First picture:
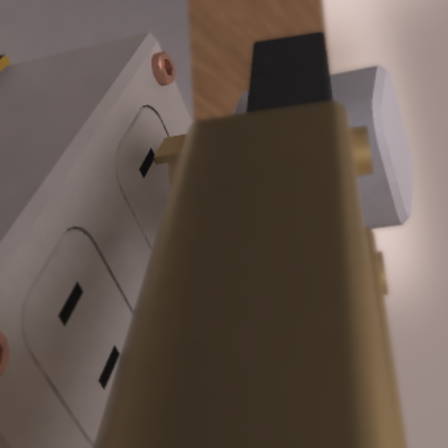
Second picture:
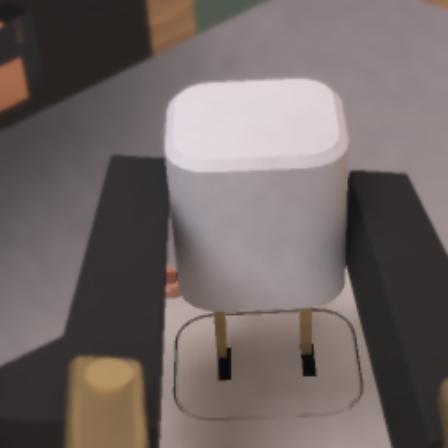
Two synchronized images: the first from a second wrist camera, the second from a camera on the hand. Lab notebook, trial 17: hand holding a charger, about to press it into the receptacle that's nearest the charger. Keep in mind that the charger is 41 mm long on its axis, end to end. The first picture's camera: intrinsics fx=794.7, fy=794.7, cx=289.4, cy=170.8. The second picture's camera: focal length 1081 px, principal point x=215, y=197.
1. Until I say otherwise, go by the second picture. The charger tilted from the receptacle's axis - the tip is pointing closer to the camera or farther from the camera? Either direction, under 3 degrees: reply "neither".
neither

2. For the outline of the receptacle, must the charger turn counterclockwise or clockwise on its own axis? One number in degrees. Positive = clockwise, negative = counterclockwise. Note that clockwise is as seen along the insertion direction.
-0.3

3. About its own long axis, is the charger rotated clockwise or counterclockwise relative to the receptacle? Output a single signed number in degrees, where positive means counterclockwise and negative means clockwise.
-0.3

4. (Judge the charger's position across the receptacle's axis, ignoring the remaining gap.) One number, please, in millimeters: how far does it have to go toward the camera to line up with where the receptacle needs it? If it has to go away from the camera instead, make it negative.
+2.8 mm

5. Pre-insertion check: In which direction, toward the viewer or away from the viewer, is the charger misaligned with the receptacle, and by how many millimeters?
Away from the viewer, 2.8 mm

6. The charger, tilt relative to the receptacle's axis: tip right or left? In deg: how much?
Left, 0.5 degrees
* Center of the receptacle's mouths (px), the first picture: x=161, y=192
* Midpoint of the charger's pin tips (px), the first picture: x=171, y=180
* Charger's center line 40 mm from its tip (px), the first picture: x=392, y=144
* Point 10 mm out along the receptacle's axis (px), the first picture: x=213, y=183
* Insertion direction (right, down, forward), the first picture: [-0.94, 0.16, 0.30]
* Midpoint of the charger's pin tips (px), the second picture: x=263, y=342
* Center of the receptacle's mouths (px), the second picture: x=266, y=361
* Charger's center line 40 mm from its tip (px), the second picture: x=255, y=123
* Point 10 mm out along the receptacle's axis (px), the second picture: x=263, y=313
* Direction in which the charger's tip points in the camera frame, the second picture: [0.05, 0.80, 0.60]
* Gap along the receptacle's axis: 1.3 mm
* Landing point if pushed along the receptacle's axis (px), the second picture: x=263, y=348
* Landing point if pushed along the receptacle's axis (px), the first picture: x=165, y=181
